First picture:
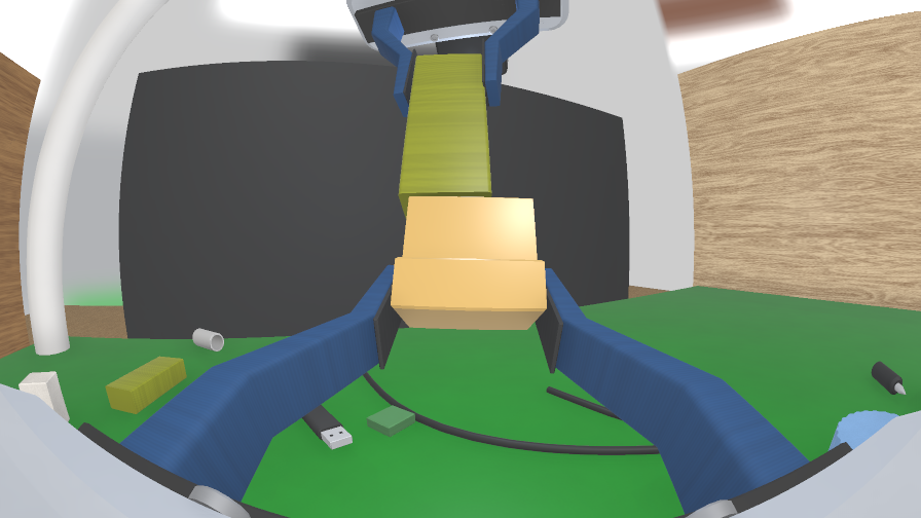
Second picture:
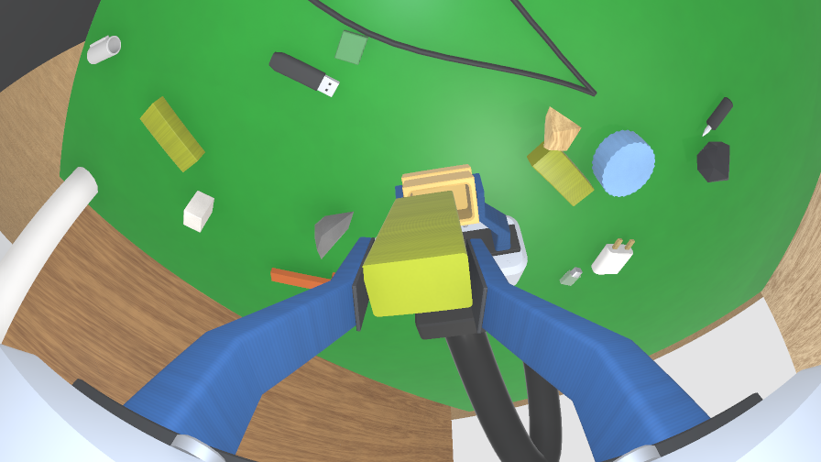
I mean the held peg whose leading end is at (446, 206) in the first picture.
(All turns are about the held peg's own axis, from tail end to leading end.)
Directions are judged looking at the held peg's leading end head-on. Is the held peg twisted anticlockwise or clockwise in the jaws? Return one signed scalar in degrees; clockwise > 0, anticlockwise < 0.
+10

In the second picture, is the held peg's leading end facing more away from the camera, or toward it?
away
